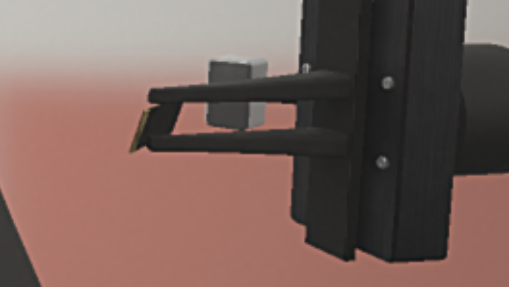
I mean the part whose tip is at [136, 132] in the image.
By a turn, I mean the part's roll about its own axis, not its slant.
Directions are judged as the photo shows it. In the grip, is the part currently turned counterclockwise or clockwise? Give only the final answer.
Clockwise

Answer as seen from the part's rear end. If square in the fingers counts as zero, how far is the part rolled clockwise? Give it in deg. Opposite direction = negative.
-18.1

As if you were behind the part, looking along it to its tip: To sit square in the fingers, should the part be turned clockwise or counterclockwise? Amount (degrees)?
Clockwise, 18.1 degrees
